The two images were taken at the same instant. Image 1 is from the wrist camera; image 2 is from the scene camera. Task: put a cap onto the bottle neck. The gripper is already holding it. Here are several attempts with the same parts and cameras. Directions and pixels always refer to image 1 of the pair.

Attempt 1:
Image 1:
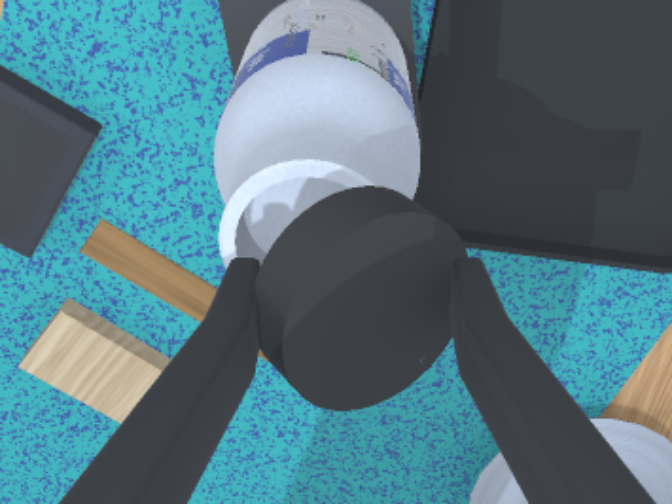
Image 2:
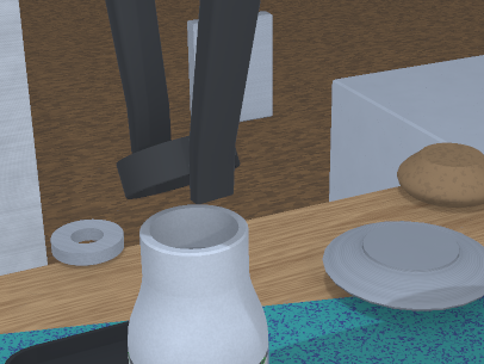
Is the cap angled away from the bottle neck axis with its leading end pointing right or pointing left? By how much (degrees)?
left, 32.5°
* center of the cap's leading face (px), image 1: (346, 285)
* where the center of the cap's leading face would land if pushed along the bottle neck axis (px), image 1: (346, 249)
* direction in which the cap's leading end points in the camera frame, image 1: [-0.56, -0.48, 0.68]

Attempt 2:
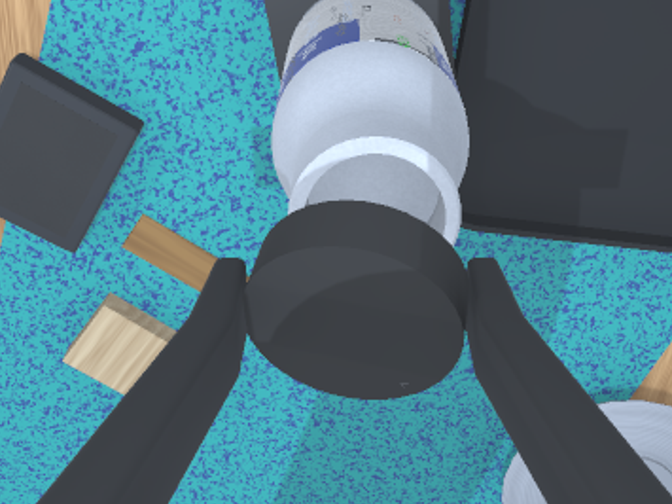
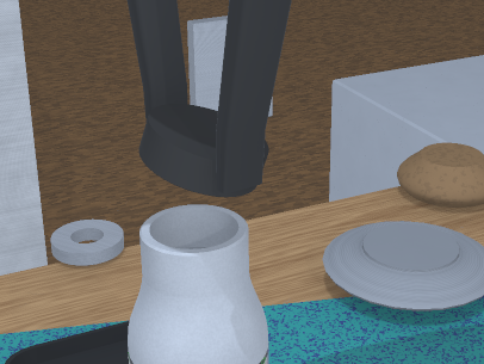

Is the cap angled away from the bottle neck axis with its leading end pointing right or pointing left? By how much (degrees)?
right, 11.2°
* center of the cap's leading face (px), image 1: (362, 282)
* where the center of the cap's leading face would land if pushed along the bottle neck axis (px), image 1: (361, 225)
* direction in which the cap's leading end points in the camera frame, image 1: [0.16, -0.73, 0.67]

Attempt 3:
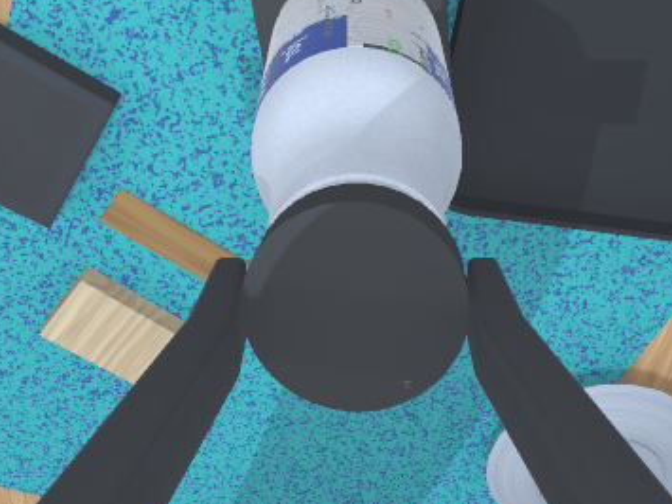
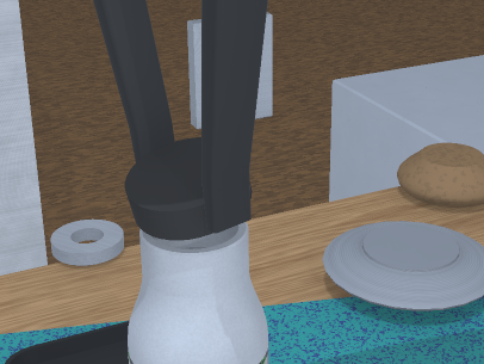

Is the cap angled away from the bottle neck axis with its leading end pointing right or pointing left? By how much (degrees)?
right, 3.7°
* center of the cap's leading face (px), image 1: (359, 286)
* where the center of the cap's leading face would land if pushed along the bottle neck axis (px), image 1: (358, 257)
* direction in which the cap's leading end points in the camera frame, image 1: [0.04, -0.41, 0.91]

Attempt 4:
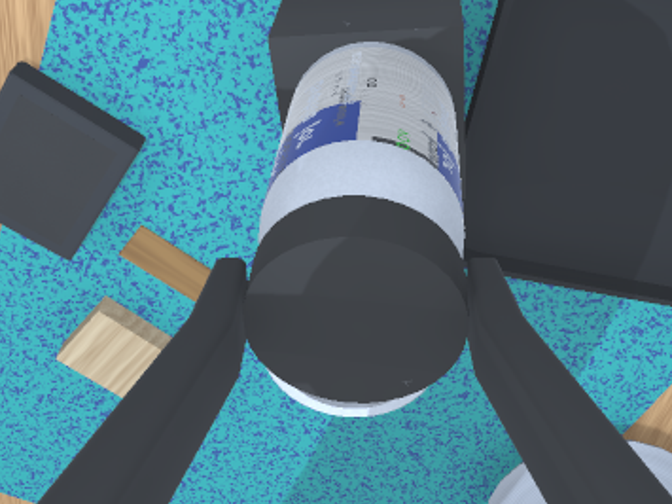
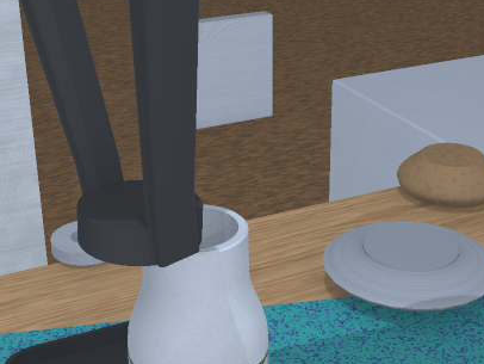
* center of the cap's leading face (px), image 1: (358, 283)
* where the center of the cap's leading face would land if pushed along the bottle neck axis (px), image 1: (359, 278)
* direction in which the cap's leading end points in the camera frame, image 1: [0.04, -0.68, 0.73]
